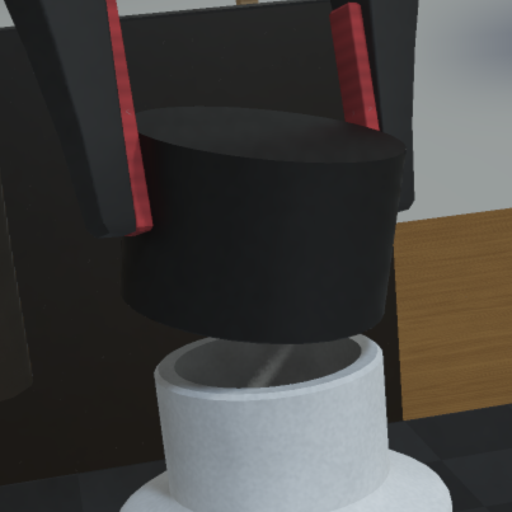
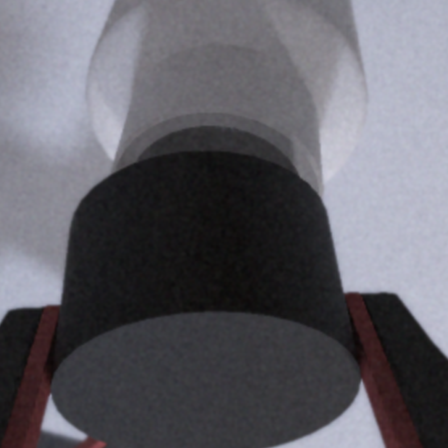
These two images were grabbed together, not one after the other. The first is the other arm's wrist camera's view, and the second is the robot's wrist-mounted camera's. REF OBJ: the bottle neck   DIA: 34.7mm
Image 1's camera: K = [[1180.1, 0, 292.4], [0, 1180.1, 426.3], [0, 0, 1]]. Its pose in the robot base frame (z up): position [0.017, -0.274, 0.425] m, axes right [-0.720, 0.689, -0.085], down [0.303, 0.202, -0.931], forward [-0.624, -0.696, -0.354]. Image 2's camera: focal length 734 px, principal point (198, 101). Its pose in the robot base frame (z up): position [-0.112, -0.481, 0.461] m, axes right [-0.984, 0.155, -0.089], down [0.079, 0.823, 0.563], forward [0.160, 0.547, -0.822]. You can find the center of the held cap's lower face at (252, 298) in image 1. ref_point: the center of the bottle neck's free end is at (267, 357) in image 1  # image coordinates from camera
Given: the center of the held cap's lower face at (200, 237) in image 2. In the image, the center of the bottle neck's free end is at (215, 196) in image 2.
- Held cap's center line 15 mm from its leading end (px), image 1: (261, 198)
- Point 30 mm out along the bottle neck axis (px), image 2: (198, 354)
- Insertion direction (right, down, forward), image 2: [0.09, -0.56, 0.82]
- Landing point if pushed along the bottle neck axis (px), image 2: (205, 196)
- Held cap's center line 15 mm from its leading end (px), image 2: (203, 328)
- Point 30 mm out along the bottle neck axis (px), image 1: (248, 156)
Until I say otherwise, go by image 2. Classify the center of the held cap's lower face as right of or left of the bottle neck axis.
Left
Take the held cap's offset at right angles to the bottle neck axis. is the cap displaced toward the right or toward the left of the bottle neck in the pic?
toward the left
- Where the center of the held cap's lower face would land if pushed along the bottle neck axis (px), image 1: (258, 359)
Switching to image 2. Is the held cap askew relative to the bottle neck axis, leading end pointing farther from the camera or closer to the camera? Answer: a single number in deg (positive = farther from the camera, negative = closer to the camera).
-7.9
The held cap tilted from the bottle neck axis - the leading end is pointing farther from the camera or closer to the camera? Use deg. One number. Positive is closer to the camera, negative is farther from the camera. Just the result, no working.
7.9
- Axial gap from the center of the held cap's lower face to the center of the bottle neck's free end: 9.4 mm
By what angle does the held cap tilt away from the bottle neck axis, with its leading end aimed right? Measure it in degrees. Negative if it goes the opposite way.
-7.5
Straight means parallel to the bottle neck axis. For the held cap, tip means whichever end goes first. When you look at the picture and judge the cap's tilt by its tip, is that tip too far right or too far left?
The tip is too far left.
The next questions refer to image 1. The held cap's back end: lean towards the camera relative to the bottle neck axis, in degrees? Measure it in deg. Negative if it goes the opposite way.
3.5
